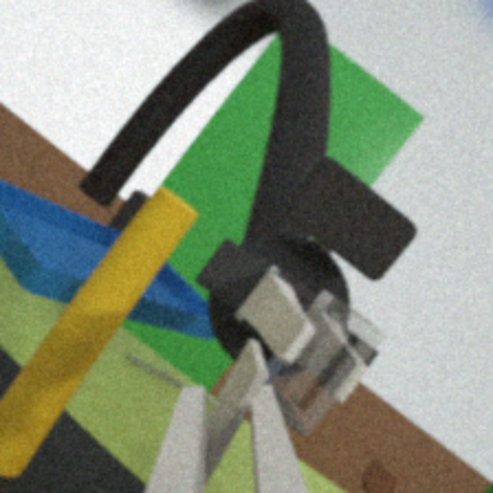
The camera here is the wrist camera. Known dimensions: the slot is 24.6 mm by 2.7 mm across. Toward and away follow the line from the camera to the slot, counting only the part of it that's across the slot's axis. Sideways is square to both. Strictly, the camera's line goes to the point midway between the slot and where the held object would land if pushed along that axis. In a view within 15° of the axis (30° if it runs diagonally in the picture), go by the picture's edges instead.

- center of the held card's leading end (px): (228,386)
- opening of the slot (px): (328,373)
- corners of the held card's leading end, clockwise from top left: (249,338), (258,342), (208,432), (200,428)
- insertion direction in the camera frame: [-0.08, -0.09, 0.99]
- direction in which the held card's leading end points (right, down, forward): [-0.04, -0.06, 1.00]
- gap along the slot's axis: 20.0 mm
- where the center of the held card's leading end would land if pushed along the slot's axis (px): (225,365)
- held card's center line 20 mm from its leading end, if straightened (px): (233,414)
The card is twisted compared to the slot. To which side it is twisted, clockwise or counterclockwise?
Counterclockwise
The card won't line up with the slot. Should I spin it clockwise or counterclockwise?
Spin it 9° clockwise.
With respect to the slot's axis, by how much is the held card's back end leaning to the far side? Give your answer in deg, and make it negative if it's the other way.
-2
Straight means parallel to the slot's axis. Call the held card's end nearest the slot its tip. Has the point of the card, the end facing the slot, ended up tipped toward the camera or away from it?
Away from it
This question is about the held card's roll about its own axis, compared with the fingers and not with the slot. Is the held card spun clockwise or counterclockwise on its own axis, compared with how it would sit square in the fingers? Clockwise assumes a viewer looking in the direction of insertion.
clockwise
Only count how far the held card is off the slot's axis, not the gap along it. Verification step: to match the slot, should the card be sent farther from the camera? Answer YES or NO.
YES
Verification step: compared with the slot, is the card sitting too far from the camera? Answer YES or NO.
NO
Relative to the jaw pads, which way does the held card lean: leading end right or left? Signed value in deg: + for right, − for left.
-1
